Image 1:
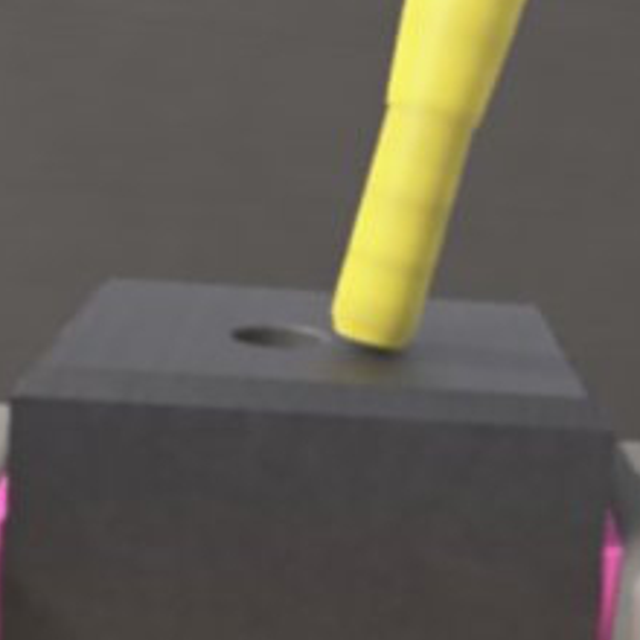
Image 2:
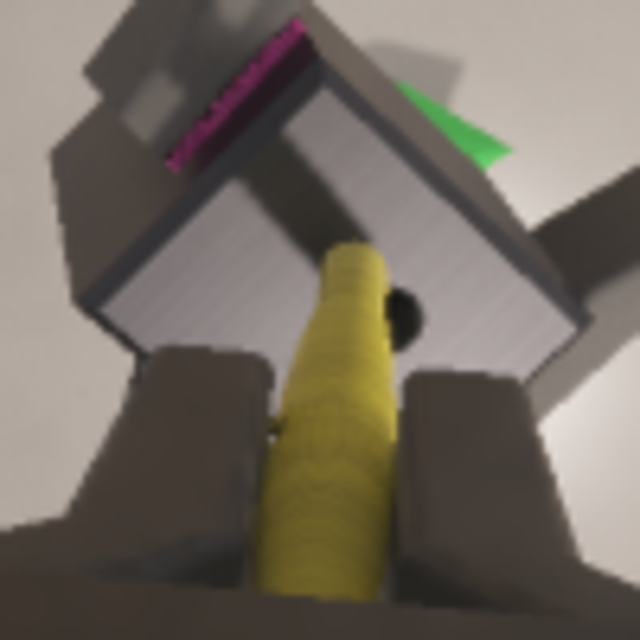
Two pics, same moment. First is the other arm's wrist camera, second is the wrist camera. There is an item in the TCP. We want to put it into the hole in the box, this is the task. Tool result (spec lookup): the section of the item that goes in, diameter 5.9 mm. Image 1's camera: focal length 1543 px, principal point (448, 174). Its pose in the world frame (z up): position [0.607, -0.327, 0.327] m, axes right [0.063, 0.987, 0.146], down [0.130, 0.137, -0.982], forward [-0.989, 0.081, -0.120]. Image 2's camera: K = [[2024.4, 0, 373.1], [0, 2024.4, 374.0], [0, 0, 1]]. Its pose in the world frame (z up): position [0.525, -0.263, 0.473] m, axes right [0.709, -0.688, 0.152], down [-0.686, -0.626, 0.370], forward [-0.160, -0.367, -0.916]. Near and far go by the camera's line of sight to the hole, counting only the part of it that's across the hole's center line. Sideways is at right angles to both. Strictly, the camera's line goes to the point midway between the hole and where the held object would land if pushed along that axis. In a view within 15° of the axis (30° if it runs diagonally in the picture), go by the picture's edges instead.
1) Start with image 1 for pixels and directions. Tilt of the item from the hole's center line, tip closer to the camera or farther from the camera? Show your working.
If it were straight, the item would be seen about 77° from end-on
It's seen about 84° from end-on
Its back end leans 84 - 77 = 7° farther from the camera, so its tip points closer to the camera
Answer: closer
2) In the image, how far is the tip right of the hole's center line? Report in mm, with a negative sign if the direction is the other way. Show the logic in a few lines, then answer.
Tip at (369, 338), hole at (279, 336)
Gap along the axis ≈ 0.6 mm
Pushed straight in, it lands at (368, 347)
Its miss has a component of 90.0 px right
Scale that way ≈ 14.25 px/mm
Offset = 90.0 / 14.25 = 6.3 mm
Answer: 6.3
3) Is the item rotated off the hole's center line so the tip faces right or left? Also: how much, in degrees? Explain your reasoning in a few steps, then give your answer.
Tip at (369, 338)
20 mm back along its center line: (447, 63)
If it were straight, that would be at (390, 52)
The difference has a component of 58.5 px right
At about 14.44 px/mm, that's 58.5 / 14.44 = 4.1 mm
Its back end leans asin(4.1 / 20) = 12° that way, so its tip points left
Answer: 12° left
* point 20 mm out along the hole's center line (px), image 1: (298, 53)
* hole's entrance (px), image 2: (386, 322)
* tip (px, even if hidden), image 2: (354, 268)
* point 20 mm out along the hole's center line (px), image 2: (434, 416)
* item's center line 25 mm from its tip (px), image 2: (342, 367)
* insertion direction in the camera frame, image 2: [-0.19, -0.42, 0.89]
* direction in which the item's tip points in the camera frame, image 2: [0.03, -0.36, 0.93]
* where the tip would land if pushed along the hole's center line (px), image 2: (353, 266)
